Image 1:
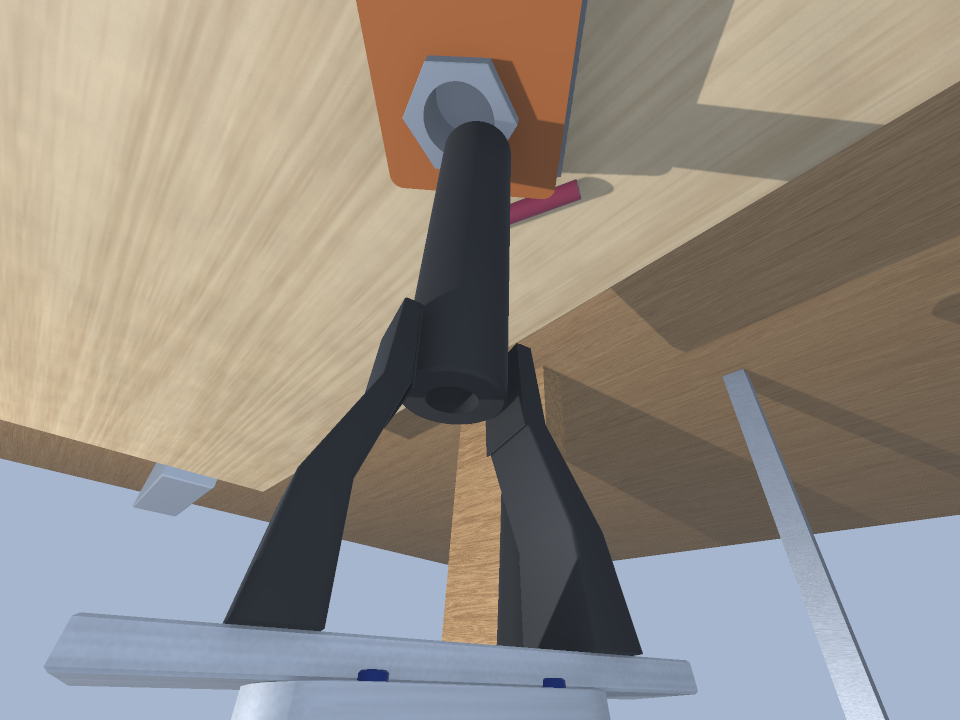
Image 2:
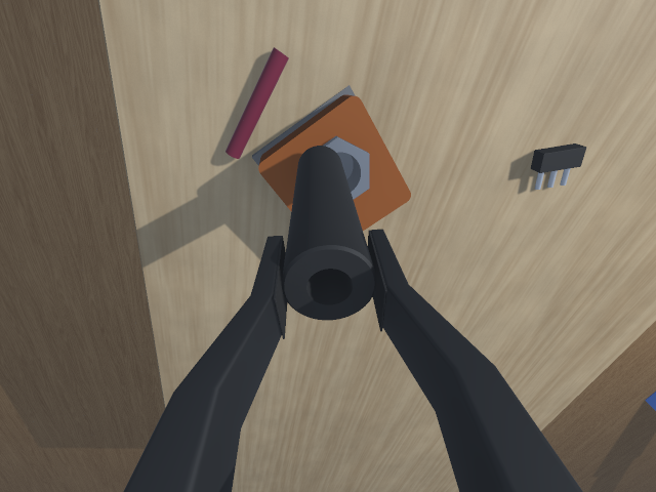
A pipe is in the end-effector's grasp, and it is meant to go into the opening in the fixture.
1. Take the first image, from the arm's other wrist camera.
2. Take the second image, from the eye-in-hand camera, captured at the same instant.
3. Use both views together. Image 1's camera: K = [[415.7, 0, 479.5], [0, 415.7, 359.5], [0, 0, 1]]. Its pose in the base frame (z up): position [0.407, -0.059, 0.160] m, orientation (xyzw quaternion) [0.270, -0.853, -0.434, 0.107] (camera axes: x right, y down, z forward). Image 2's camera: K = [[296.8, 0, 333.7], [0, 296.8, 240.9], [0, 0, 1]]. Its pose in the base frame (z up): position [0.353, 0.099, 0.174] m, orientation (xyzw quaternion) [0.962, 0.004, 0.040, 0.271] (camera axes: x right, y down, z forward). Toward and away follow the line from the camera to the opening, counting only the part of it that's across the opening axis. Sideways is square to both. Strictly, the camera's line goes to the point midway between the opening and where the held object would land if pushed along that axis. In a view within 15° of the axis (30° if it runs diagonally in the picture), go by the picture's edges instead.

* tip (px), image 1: [477, 156]
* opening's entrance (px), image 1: [458, 122]
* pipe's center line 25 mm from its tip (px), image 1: [474, 185]
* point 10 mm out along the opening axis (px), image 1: [454, 132]
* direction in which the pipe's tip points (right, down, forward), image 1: [0.05, -0.81, 0.58]
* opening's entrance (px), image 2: [339, 174]
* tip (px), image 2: [320, 168]
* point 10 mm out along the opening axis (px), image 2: [342, 178]
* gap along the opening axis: 3.3 mm
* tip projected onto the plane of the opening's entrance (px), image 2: [319, 167]
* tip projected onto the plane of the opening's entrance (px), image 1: [478, 152]
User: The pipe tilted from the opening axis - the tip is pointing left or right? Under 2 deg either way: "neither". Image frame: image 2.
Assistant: right
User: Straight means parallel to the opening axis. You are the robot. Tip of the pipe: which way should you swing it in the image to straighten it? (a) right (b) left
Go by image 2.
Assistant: b
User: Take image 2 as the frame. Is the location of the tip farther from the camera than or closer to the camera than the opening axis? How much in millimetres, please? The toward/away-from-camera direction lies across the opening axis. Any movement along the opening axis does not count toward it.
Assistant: 13.0 mm closer
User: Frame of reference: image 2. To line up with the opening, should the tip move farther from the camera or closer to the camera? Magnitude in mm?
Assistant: 13.0 mm farther
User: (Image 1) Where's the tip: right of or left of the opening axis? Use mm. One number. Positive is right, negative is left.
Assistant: 13.5
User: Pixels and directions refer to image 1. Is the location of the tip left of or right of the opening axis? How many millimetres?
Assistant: 13.5 mm right
